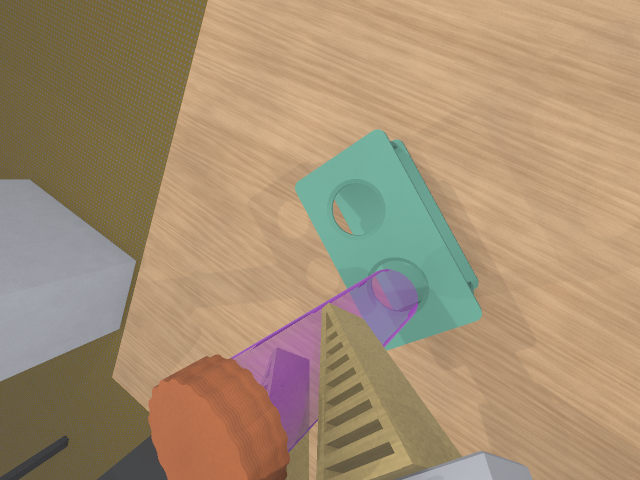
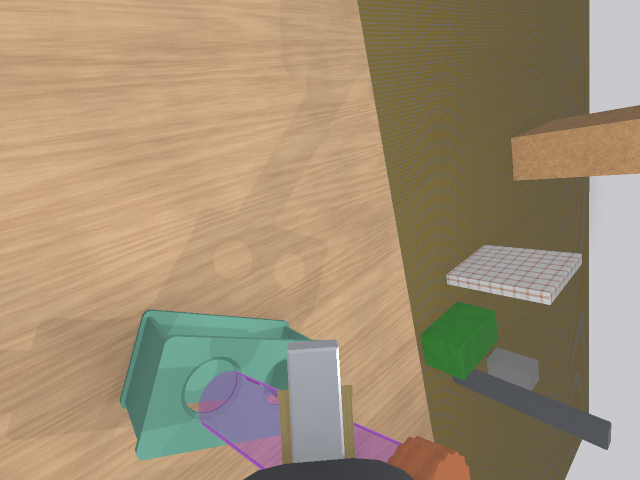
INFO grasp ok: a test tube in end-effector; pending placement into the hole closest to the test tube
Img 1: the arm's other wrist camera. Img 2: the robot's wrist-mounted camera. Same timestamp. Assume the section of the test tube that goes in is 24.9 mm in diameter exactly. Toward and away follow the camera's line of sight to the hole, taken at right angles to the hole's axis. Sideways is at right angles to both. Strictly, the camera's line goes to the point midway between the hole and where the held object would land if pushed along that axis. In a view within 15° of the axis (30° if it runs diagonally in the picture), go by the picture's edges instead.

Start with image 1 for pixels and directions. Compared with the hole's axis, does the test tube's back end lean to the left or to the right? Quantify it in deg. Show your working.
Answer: Tip at (390, 296)
50 mm back along its center line: (331, 344)
If it were straight, that would be at (356, 350)
The difference has a component of 27.2 px to the left
At about 3.11 px/mm, that's 27.2 / 3.11 = 8.7 mm
Its back end leans asin(8.7 / 50) = 10° that way, so its tip points to the right
Final answer: Left, 10 degrees
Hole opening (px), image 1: (396, 287)
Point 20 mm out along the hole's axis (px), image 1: (387, 302)
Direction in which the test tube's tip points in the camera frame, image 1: [0.56, -0.17, 0.81]
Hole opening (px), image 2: (213, 387)
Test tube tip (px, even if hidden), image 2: (224, 399)
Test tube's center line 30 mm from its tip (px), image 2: (264, 422)
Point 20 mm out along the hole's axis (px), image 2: (231, 408)
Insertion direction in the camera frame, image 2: [-0.62, -0.08, 0.78]
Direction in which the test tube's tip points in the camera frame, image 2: [-0.71, 0.05, 0.70]
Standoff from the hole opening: 12.6 mm
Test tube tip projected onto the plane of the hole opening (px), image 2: (213, 387)
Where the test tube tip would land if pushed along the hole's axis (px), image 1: (396, 287)
